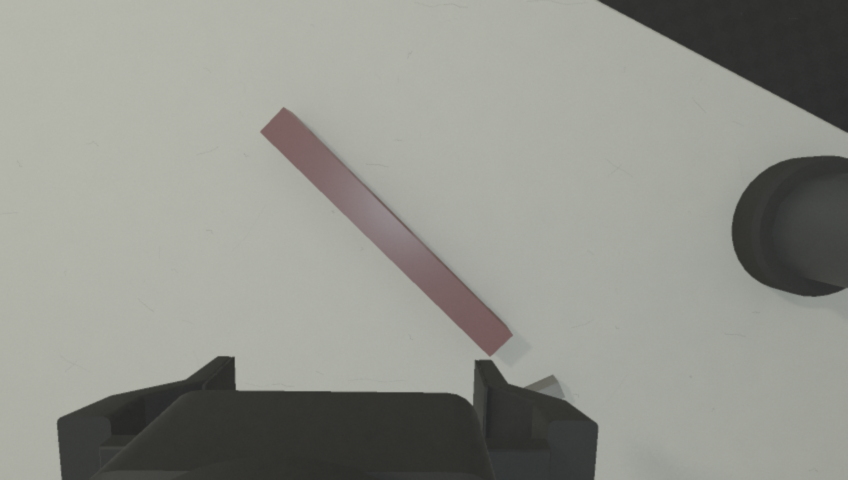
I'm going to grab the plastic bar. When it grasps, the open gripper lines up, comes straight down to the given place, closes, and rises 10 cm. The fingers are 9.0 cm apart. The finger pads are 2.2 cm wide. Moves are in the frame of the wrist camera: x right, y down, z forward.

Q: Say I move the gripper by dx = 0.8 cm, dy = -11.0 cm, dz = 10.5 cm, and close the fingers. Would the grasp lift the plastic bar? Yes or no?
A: No

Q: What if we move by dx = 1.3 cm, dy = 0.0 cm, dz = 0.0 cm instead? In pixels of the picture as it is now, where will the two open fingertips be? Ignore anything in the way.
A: [271, 384] and [508, 387]

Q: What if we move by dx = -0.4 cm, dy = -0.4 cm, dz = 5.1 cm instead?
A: [273, 341] and [454, 343]
